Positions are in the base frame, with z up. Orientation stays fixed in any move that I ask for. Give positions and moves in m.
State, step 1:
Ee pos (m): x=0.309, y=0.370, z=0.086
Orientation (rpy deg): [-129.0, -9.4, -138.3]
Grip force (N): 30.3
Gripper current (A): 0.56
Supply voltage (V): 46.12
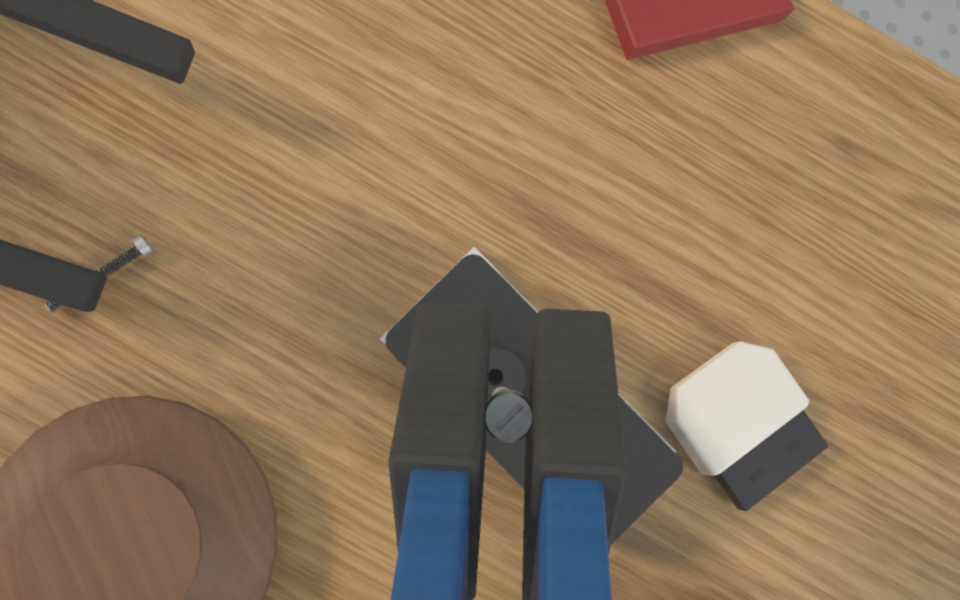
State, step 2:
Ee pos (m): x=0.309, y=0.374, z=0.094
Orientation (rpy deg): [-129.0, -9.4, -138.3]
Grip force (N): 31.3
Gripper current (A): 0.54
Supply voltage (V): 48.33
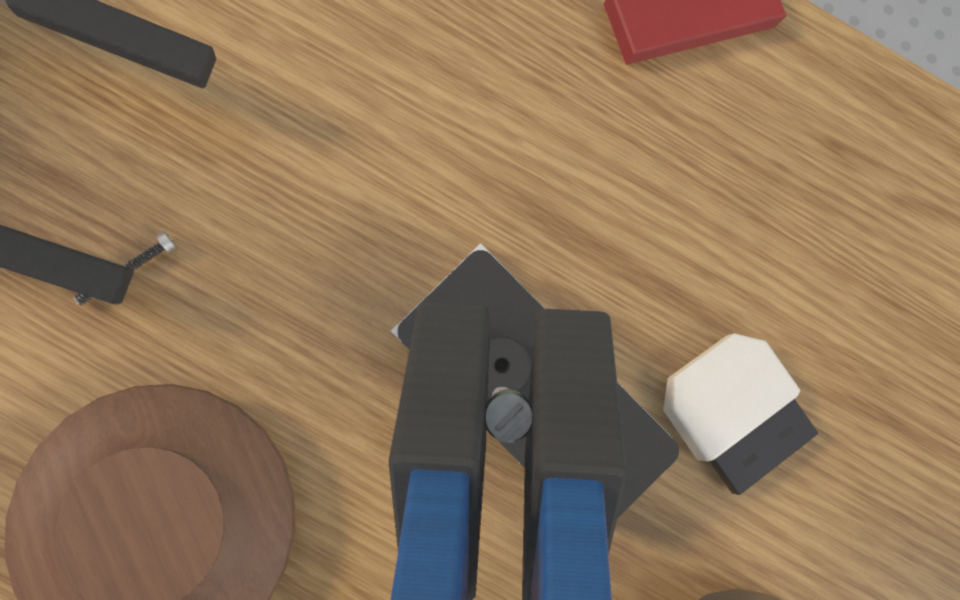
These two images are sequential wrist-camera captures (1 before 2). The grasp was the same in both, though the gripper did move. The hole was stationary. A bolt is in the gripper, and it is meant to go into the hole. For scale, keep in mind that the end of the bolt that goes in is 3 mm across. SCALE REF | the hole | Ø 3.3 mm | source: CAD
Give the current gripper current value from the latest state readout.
0.54 A
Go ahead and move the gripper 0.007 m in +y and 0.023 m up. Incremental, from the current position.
x=0.000, y=0.007, z=0.023
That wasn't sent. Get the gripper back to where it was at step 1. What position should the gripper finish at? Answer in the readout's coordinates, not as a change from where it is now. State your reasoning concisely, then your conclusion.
Now at x=0.309, y=0.374, z=0.094
Move by x=0.000, y=-0.004, z=-0.008
x: 0.309 + 0.000 = 0.309
y: 0.374 - 0.004 = 0.370
z: 0.094 - 0.008 = 0.086
=> x=0.309, y=0.370, z=0.086
